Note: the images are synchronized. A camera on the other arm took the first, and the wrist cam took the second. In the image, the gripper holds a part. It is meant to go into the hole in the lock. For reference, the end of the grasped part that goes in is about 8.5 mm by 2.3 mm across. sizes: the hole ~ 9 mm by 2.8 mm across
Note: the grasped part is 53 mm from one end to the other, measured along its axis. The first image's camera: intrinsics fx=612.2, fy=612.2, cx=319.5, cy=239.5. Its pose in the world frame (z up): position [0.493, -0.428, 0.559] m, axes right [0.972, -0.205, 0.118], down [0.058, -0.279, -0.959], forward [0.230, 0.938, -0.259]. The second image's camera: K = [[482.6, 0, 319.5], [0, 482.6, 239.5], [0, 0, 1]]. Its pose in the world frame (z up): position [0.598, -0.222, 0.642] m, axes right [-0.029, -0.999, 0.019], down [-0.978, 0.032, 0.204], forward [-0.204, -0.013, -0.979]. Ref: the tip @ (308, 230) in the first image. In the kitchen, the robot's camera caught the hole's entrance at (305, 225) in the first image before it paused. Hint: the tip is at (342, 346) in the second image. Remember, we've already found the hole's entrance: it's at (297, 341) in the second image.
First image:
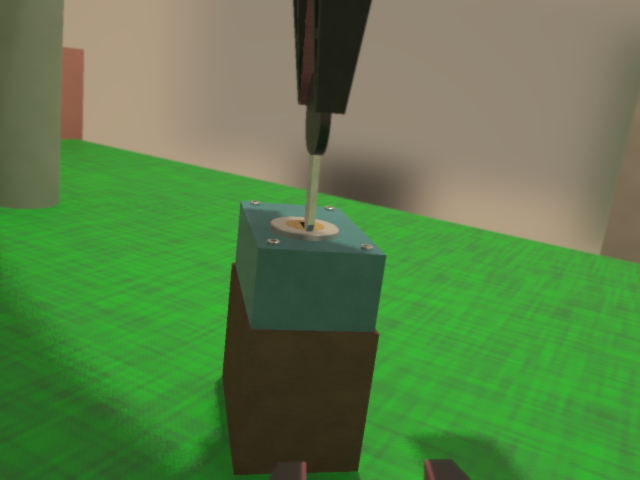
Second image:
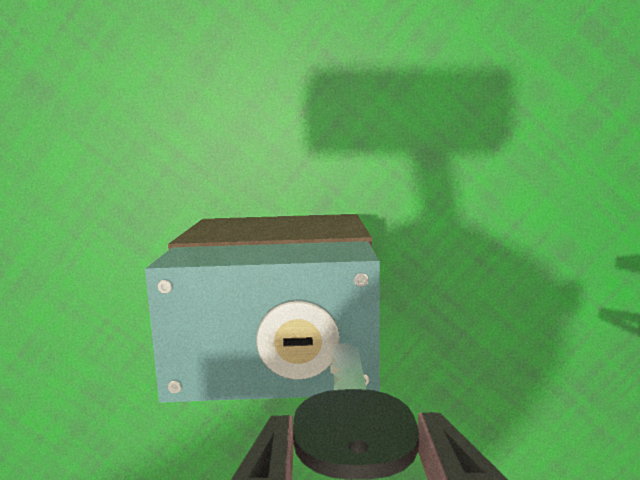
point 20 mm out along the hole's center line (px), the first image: (311, 170)
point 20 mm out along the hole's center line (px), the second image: (295, 373)
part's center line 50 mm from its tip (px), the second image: (359, 461)
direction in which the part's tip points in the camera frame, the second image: [-0.02, -0.24, 0.97]
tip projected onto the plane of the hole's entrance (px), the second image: (342, 344)
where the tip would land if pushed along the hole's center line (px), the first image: (308, 234)

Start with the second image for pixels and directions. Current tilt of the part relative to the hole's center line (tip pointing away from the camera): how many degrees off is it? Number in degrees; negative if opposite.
-2

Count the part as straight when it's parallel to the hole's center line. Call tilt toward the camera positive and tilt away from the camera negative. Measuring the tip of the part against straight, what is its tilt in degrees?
+2°

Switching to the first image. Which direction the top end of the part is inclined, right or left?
It is inclined to the left.

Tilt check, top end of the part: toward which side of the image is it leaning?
Left
